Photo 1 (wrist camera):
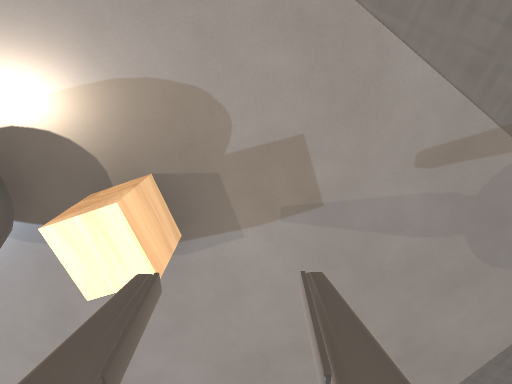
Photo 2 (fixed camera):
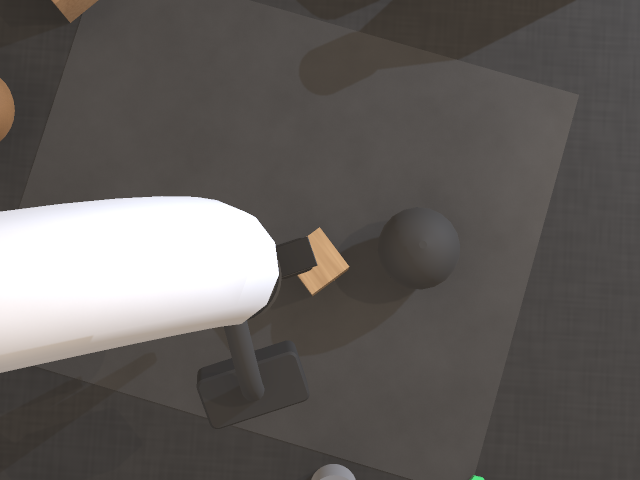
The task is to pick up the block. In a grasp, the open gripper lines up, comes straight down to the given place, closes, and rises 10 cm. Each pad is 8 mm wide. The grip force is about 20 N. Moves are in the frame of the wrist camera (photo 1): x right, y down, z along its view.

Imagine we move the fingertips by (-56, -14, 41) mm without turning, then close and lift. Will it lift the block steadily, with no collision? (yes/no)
yes

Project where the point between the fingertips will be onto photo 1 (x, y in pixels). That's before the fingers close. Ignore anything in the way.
(123, 226)

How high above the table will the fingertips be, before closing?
13 mm
